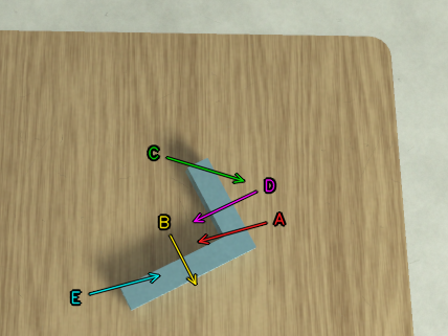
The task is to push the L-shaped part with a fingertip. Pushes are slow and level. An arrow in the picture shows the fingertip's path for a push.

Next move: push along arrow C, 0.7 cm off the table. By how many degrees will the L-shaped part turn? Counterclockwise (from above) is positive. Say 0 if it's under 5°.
-34
